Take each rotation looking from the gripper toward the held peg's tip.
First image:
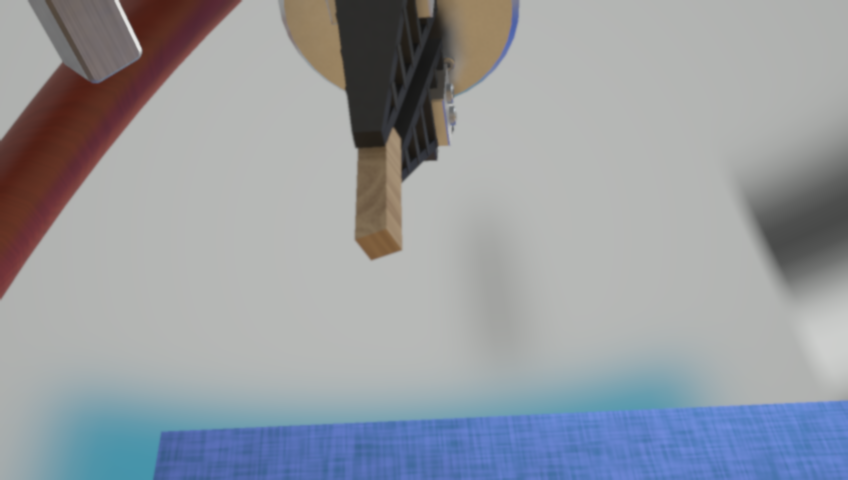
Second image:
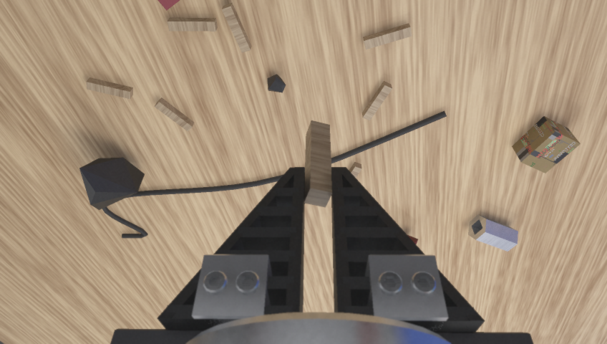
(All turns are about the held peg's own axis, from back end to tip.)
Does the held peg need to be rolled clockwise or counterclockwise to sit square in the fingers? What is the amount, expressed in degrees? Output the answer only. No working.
17 deg counterclockwise
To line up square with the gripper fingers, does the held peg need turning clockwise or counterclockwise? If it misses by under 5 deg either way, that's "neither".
Counterclockwise
